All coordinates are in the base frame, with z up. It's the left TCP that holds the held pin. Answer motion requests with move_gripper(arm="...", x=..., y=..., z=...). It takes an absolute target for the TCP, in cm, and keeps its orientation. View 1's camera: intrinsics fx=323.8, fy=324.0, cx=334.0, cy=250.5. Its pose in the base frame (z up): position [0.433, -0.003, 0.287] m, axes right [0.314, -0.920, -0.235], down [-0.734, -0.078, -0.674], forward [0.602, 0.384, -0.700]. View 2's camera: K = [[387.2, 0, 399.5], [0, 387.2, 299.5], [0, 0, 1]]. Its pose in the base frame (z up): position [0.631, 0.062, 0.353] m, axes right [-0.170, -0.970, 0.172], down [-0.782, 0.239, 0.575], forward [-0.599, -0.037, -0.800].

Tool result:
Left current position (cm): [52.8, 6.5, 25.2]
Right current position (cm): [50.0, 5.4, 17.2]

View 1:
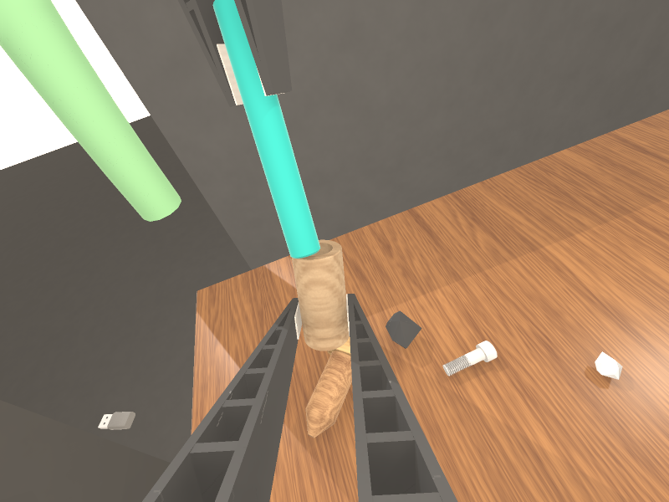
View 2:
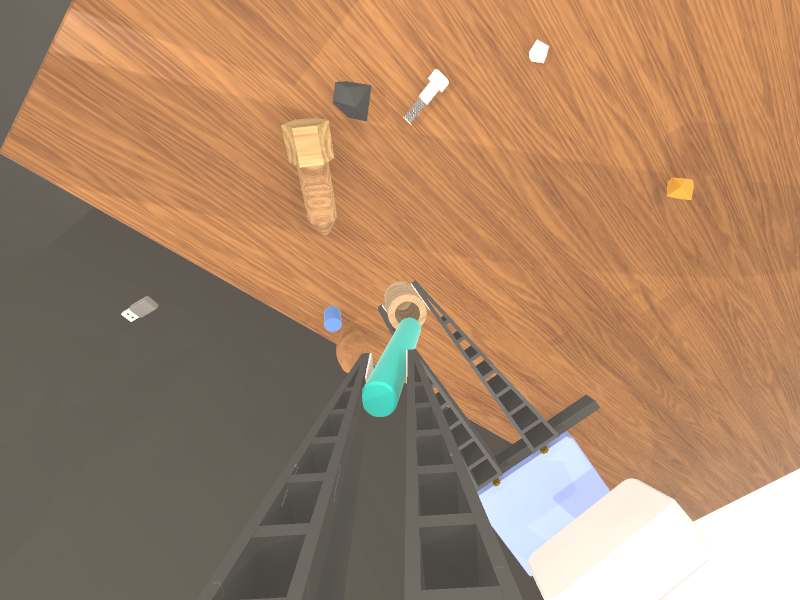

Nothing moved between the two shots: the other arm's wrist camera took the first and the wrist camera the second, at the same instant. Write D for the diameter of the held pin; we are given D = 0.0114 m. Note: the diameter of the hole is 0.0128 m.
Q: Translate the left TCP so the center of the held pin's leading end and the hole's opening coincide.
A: move_gripper(arm="left", x=53.4, y=6.4, z=24.8)
